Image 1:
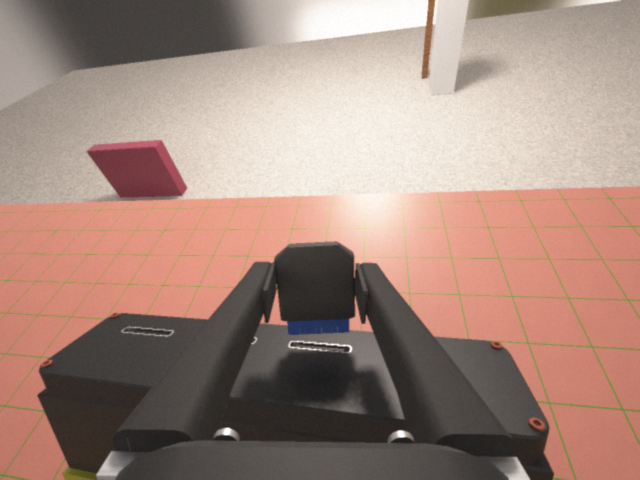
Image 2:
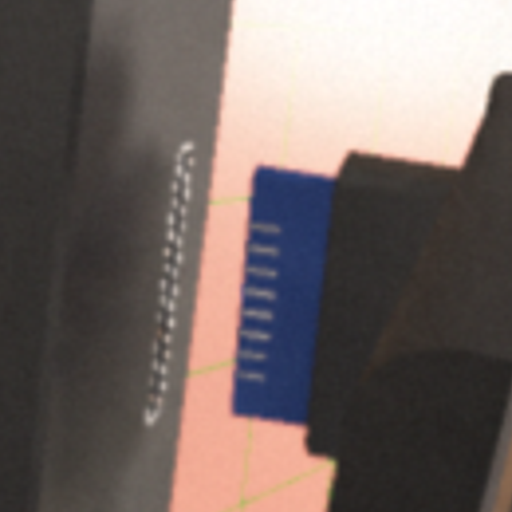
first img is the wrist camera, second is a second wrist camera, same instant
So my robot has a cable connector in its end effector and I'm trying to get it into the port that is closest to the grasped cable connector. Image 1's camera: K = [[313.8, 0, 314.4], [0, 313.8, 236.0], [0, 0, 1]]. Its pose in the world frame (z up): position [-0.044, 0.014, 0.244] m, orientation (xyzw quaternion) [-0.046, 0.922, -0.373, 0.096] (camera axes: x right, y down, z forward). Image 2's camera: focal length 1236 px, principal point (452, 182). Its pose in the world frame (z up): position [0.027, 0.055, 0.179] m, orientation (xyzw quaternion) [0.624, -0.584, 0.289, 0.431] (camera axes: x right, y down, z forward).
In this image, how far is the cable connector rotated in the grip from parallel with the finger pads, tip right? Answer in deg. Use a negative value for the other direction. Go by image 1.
4

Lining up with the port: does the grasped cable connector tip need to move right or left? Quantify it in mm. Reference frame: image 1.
Left, 0.1 mm

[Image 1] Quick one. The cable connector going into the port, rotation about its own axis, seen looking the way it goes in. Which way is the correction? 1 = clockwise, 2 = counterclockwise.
1

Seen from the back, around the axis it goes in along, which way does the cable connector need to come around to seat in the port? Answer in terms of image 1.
Clockwise
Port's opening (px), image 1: (319, 346)
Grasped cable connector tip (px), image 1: (318, 331)
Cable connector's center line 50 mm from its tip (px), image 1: (313, 244)
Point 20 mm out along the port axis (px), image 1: (317, 314)
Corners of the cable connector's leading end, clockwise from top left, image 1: (288, 330), (349, 327), (349, 332), (288, 335)
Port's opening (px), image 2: (169, 284)
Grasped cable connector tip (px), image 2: (243, 293)
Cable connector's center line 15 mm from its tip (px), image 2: (364, 312)
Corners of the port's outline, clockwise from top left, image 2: (180, 151), (191, 146), (158, 409), (147, 422)
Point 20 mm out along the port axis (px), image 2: (332, 310)
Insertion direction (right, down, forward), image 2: [-0.99, -0.16, 0.02]
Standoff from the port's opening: 8.9 mm
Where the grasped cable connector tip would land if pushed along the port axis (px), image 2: (171, 281)
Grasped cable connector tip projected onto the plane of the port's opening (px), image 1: (319, 345)
